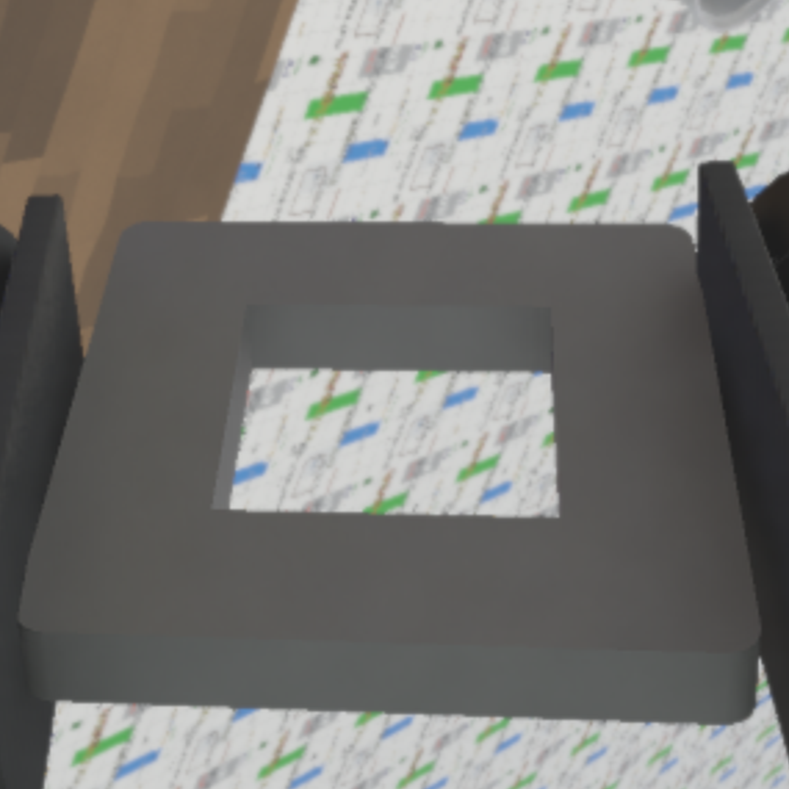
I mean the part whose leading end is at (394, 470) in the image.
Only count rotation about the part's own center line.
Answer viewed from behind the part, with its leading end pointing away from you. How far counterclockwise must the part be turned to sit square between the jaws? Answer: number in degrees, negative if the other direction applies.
4

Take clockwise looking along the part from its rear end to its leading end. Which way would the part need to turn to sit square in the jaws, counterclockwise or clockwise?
counterclockwise

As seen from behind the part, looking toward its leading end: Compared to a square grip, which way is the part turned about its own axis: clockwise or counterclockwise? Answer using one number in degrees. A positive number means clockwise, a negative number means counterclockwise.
4
